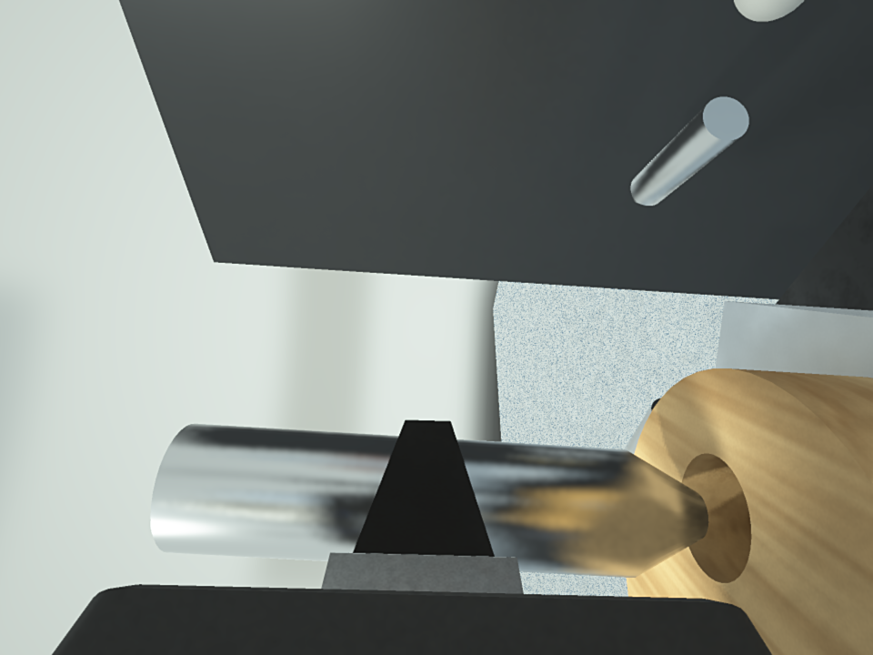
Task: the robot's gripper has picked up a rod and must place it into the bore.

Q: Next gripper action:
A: It's lined up and straight, so push it straight in.
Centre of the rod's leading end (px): (695,514)
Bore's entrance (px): (711,515)
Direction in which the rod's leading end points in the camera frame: [1.00, 0.06, 0.02]
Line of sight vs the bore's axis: 60 degrees
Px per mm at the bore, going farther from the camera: 2.1
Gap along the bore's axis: 4.3 mm
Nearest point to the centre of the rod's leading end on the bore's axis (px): (695,514)
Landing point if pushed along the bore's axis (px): (711,515)
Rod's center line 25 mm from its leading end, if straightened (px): (602,509)
